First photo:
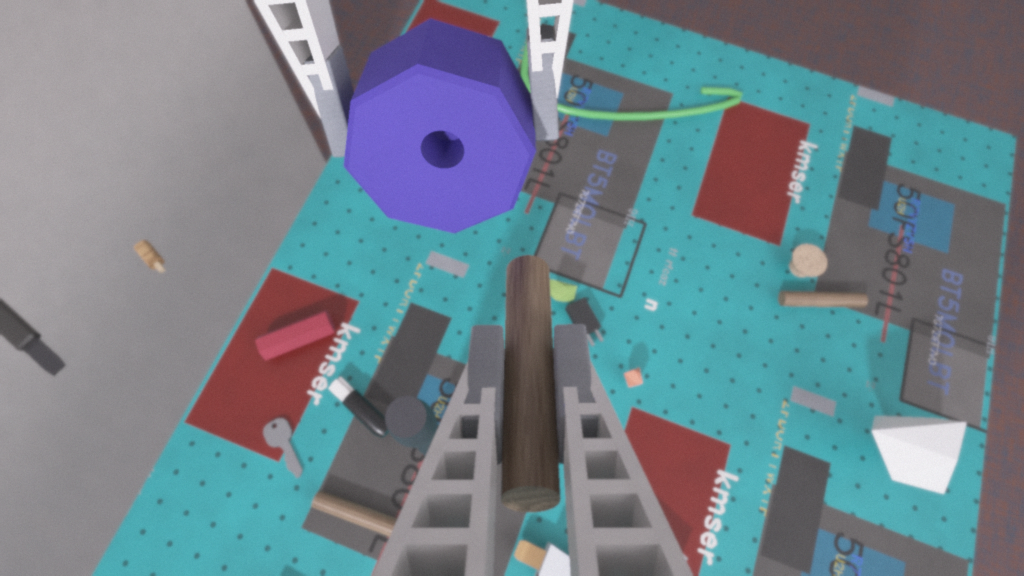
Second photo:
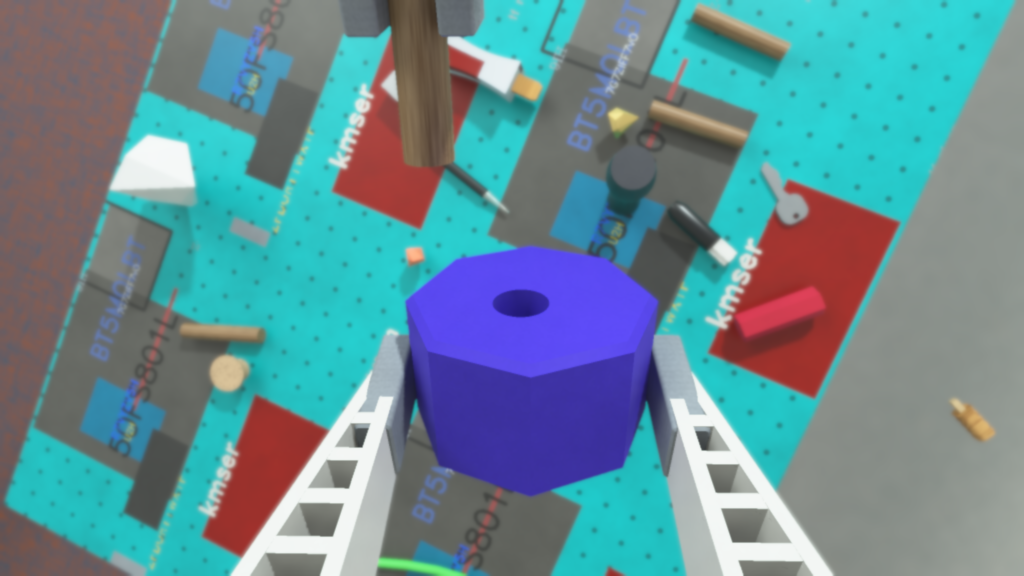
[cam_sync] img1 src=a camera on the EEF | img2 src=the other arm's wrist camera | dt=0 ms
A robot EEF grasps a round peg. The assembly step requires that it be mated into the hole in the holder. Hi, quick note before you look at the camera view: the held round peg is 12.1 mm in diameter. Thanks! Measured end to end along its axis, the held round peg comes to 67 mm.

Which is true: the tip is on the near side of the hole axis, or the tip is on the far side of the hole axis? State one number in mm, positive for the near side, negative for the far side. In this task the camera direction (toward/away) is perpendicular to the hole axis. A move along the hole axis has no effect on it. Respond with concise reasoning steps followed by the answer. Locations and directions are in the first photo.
The first photo: tip at [527, 271], hole at [442, 150]
The second photo: tip at [429, 159], hole at [520, 302]
Let g be the gap along the axis, d the offset away from the first photo's camera, and s the offset to the right in the first photo
s ≈ 26.4 mm
In the first photo it looks 28.0 mm out along the axis: 0.54 g + 0.83 d - 0.12 s = 28.0
In the second photo it looks 34.2 mm out along the axis: 0.87 g + 0.48 d + 0.1 s = 34.2
Solving: g = 24.3 mm, d = 21.8 mm
=> -21.8
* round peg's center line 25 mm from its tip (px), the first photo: [528, 339]
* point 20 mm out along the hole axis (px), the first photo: [435, 192]
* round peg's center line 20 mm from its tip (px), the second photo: [422, 71]
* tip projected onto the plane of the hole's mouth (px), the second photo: [437, 252]
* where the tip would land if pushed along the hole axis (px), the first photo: [527, 217]
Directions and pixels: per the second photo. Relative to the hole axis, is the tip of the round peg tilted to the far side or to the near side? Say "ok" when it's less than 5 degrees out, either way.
ok
